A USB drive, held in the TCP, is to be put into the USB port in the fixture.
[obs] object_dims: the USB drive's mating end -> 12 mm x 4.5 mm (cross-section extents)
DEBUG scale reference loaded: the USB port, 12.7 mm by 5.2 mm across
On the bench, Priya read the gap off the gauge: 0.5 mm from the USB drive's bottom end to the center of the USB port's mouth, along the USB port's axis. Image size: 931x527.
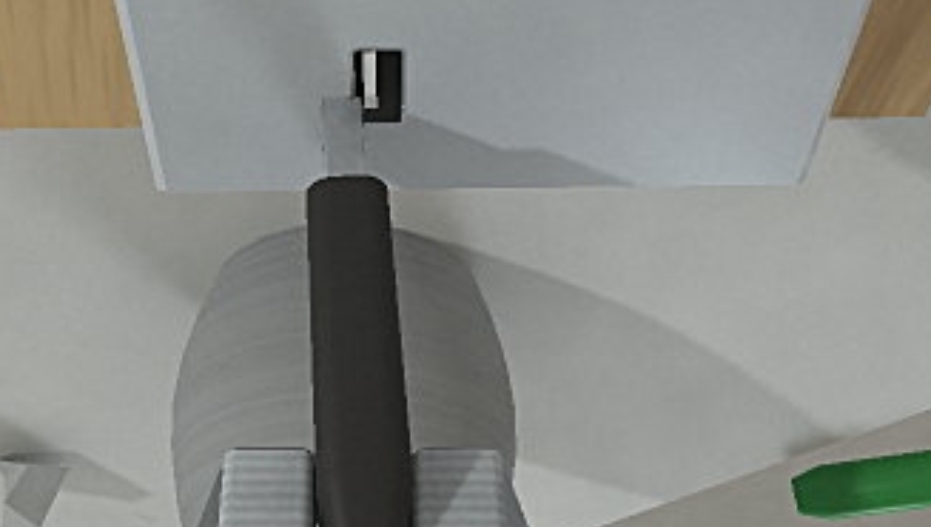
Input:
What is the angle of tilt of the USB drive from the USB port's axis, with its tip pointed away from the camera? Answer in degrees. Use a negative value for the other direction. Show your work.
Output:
Tip at (341, 131)
30 mm back along its center line: (356, 381)
If it were straight, that would be at (338, 387)
The difference has a component of 5.3 px towards the camera
At about 4.89 px/mm, that's 5.3 / 4.89 = 1.1 mm
Its tail end leans asin(1.1 / 30) = 2° that way, so its tip points away from the camera
Answer: 2

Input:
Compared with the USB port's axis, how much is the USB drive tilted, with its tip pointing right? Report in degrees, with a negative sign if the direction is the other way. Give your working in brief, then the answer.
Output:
Tip at (341, 131)
30 mm back along its center line: (356, 381)
If it were straight, that would be at (338, 387)
The difference has a component of 18.2 px right
At about 10.46 px/mm, that's 18.2 / 10.46 = 1.7 mm
Its tail end leans asin(1.7 / 30) = 3° that way, so its tip points left
Answer: -3

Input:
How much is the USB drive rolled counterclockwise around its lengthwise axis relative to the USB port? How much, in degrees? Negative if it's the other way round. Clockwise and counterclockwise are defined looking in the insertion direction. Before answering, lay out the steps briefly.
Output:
Across its tip, its midline runs from (321, 132) to (361, 130)
Matched to the USB port, that would run from (321, 132) to (361, 129)
So it's rolled about 1° clockwise
Answer: -1

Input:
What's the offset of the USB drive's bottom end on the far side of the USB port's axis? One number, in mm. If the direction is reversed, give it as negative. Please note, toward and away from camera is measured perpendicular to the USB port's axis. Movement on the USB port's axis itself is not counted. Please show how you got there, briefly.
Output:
Tip at (341, 131), USB port at (378, 87)
Gap along the axis ≈ 0.5 mm
Pushed straight in, it lands at (341, 127)
Its miss has a component of 40.4 px away from the camera
Scale that way ≈ 5.55 px/mm
Offset = 40.4 / 5.55 = 7.3 mm
Answer: 7.3

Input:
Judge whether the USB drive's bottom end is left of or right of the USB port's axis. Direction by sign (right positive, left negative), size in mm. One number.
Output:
-4.0

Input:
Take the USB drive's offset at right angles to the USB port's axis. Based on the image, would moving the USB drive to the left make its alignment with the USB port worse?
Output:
Yes

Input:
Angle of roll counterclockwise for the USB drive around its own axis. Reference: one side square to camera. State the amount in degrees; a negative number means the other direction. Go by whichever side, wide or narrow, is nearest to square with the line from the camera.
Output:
-2
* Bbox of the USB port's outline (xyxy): [352, 49, 402, 122]
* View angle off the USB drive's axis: 52°
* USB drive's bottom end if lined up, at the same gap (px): (378, 90)
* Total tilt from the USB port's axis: 4°
